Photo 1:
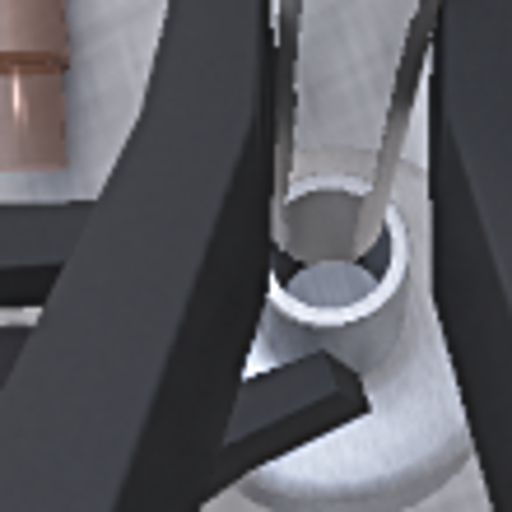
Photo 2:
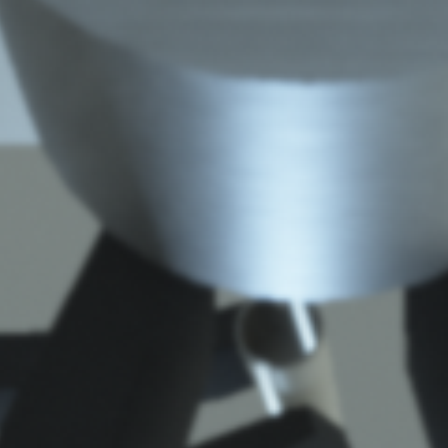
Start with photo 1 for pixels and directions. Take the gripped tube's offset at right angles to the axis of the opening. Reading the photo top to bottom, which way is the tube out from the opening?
Toward the bottom

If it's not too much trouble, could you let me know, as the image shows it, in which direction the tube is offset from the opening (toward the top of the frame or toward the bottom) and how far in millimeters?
Toward the bottom of the frame, 4 mm

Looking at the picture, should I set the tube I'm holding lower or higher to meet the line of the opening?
higher

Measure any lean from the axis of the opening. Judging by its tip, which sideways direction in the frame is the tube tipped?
Left

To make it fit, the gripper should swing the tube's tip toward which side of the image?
Right

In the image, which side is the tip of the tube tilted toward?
Left

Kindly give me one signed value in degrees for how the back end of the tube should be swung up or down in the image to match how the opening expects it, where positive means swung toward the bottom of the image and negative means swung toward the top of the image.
+5°

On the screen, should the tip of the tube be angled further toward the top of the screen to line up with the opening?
Yes

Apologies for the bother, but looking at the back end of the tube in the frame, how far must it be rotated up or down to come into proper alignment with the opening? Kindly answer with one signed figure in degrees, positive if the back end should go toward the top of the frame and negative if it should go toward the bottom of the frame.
-5°
